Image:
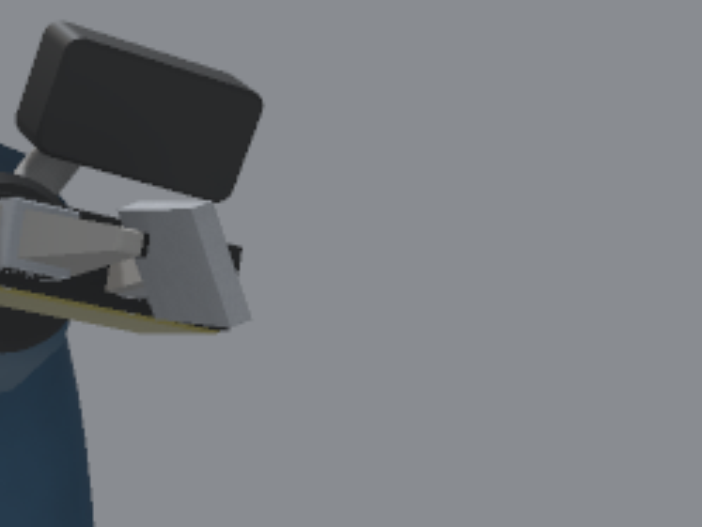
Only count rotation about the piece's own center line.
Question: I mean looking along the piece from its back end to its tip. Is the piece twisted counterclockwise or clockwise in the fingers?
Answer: clockwise
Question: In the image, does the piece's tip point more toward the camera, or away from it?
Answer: toward
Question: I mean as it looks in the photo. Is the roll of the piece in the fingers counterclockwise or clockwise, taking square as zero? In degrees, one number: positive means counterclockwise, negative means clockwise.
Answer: +32
